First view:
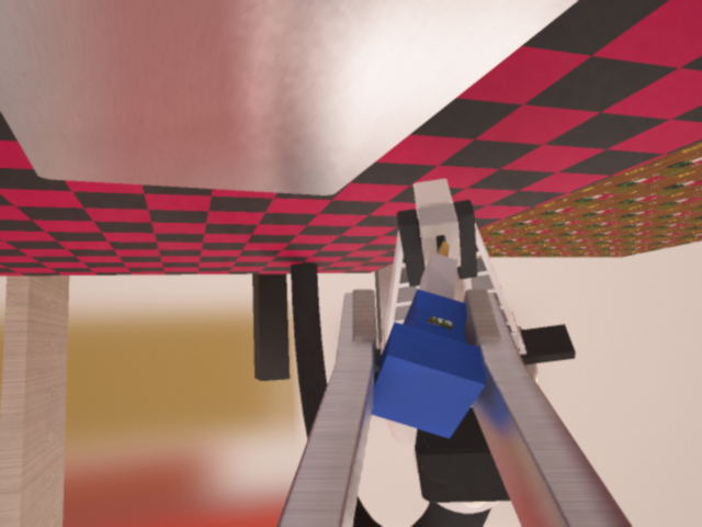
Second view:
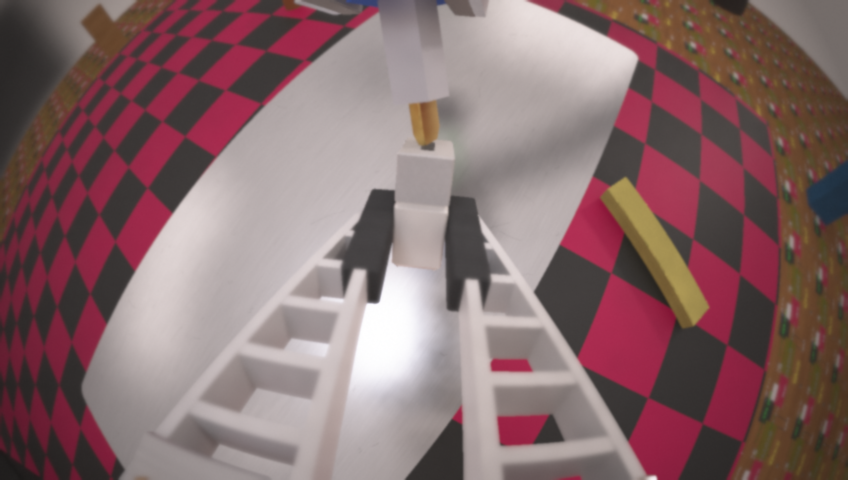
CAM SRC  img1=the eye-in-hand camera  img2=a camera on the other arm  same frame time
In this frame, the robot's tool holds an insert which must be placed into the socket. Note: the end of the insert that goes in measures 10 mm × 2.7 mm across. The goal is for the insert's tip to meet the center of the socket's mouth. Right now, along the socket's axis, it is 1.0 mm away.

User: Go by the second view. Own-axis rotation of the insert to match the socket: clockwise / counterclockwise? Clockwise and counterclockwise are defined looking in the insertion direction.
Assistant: counterclockwise
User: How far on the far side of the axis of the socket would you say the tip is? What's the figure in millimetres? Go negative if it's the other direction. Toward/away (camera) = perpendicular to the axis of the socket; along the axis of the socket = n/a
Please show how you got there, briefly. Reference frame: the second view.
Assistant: The second view: tip at (428,142), socket at (428,145)
The first view: tip at (442,249), socket at (441,247)
Let g be the gap along the axis, d the offset away from the second view's camera, and s the offset to the right in the second view
s ≈ 0.0 mm
In the second view it looks 0.9 mm out along the axis: 0.98 g + 0.2 d = 0.9
In the first view it looks 0.7 mm out along the axis: 0.63 g - 0.78 d + 0.06 s = 0.7
Solving: g = 0.9 mm, d = -0.1 mm
Answer: -0.1
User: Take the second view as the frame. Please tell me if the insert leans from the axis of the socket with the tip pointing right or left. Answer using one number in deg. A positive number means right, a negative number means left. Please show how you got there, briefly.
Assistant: Tip at (428,142)
30 mm back along its center line: (410,16)
If it were straight, that would be at (440,15)
The difference has a component of 30.1 px left
At about 4.54 px/mm, that's 30.1 / 4.54 = 6.6 mm
Its rear end leans asin(6.6 / 30) = 13° that way, so its tip points right
Answer: 13
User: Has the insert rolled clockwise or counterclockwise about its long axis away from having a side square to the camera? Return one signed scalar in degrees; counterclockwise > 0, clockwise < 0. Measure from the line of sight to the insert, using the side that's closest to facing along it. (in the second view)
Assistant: -25
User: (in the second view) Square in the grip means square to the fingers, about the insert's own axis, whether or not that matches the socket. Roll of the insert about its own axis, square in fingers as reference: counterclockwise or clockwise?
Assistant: clockwise
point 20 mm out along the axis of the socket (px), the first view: (450,287)
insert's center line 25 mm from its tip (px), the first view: (434,302)
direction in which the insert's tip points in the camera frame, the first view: [0.22, -0.66, 0.72]
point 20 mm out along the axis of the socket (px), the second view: (436,61)
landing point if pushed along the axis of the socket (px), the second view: (428,146)
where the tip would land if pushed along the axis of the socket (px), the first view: (441,247)
